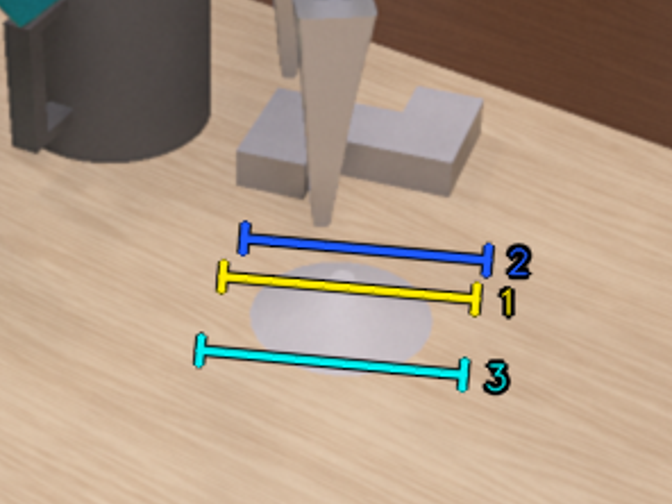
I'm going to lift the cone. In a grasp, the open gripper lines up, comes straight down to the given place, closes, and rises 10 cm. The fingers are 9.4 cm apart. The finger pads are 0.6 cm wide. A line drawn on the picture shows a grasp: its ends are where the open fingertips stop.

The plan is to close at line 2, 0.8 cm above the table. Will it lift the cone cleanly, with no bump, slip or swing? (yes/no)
no
